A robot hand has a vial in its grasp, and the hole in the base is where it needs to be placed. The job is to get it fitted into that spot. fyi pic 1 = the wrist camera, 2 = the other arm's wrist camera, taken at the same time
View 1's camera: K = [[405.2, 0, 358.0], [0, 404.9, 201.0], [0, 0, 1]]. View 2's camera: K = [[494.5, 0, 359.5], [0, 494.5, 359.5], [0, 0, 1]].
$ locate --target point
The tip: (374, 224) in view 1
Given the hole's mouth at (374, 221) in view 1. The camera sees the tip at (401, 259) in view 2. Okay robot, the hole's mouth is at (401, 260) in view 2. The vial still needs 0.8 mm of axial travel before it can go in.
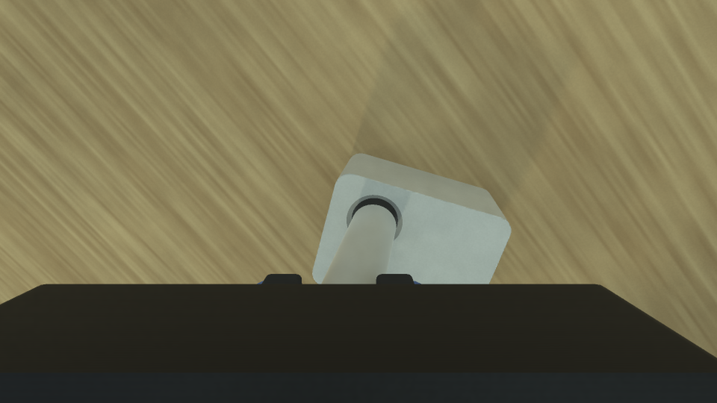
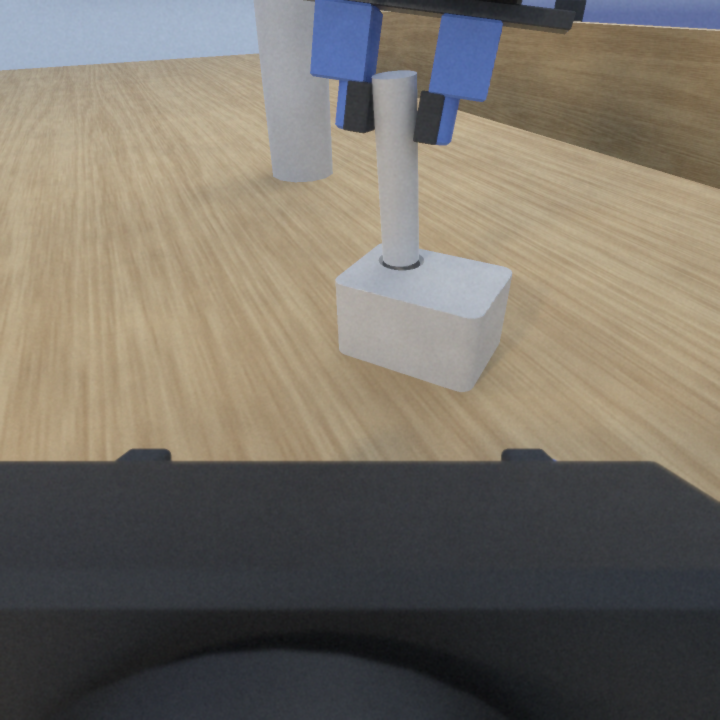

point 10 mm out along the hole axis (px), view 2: (402, 242)
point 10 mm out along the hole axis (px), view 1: (372, 230)
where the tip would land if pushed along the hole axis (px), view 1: (374, 223)
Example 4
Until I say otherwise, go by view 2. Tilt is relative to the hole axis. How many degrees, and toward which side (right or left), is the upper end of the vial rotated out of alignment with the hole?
3.7° to the left
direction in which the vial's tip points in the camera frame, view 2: [0.08, 0.78, 0.62]
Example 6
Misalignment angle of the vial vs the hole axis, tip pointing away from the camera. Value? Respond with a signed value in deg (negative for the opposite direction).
1.8
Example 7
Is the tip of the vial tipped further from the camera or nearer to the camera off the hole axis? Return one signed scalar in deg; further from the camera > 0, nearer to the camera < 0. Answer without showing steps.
1.8
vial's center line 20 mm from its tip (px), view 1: (367, 245)
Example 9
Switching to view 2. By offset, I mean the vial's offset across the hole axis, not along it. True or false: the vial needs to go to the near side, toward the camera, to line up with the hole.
False
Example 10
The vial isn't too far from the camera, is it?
No, it isn't.
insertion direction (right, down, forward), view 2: [0.02, 0.80, 0.60]
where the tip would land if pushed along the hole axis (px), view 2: (401, 260)
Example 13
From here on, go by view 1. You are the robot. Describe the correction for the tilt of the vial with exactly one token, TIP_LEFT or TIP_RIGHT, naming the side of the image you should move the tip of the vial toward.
TIP_LEFT
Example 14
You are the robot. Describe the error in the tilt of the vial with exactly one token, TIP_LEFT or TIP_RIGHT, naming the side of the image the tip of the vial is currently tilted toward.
TIP_RIGHT
